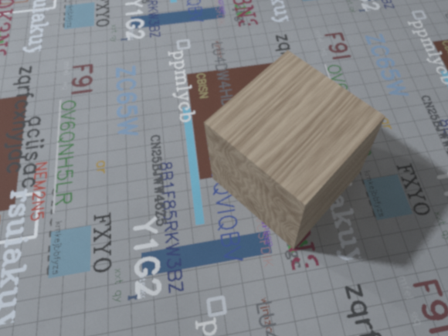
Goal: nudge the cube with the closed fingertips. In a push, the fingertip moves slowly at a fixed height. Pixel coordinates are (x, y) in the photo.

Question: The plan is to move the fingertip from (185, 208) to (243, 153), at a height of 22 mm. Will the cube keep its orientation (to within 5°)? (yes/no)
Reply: no
